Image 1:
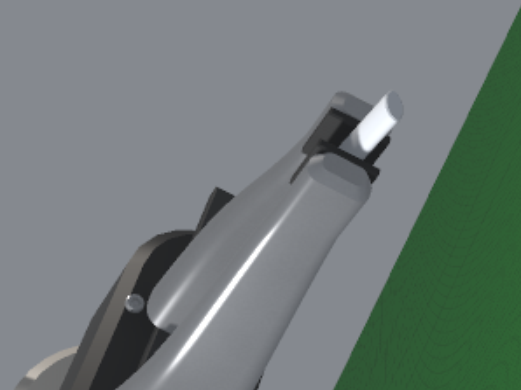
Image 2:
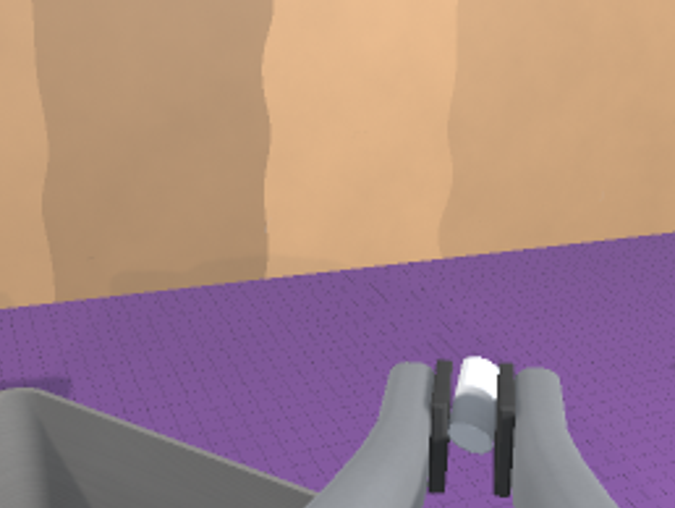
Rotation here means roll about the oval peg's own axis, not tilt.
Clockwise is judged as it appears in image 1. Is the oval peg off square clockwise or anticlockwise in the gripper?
Anticlockwise
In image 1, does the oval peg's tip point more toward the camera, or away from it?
Toward
